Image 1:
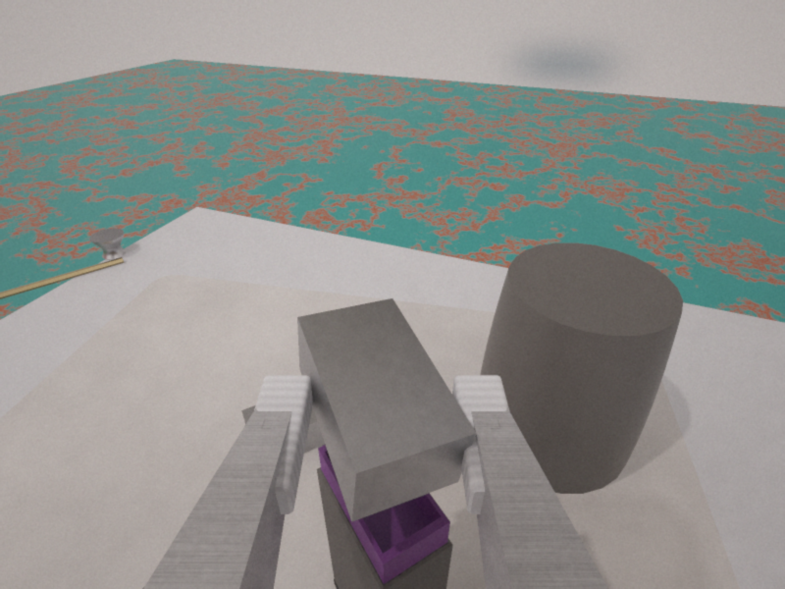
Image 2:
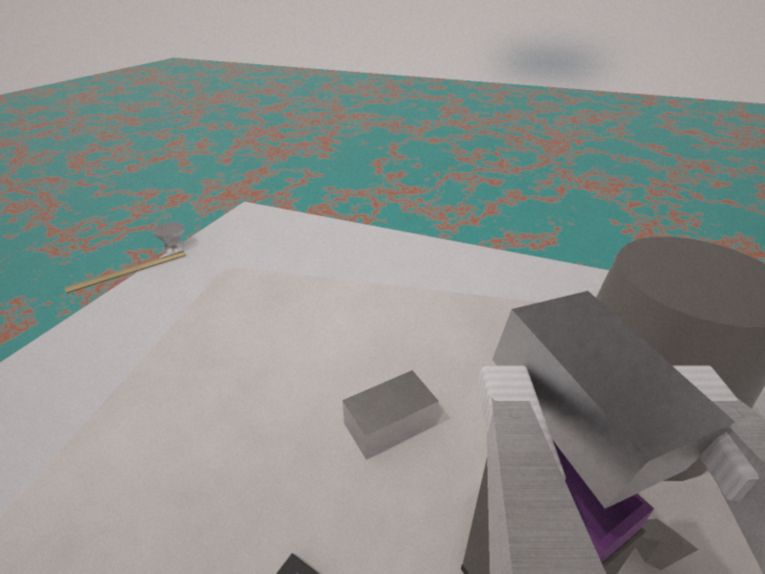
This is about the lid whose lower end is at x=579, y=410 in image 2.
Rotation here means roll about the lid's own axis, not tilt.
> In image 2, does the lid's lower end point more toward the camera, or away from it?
away

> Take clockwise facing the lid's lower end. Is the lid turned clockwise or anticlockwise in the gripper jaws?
clockwise

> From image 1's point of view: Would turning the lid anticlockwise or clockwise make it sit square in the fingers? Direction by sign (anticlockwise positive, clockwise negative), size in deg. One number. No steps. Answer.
-23

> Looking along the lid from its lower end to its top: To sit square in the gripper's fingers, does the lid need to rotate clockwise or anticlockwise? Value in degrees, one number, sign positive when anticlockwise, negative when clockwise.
23

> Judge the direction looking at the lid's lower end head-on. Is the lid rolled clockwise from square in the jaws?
yes
